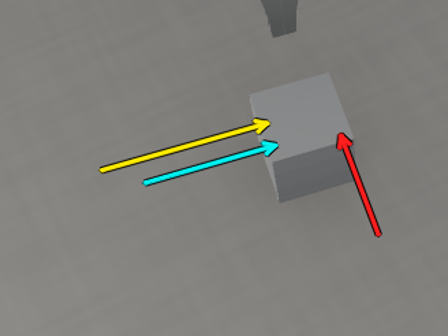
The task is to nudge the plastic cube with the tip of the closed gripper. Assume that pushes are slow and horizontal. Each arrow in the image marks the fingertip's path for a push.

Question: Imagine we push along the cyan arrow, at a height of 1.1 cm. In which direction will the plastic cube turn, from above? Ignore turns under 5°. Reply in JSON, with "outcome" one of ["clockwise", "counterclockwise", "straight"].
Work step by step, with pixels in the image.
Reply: The push goes from (145, 182) to (275, 145).
In the image, it goes mostly right.
The center of mass is at (303, 138).
The push's line passes through the center of mass.
Pushing right, through the center of mass, slides it with almost no turn.
Answer: {"outcome": "straight"}
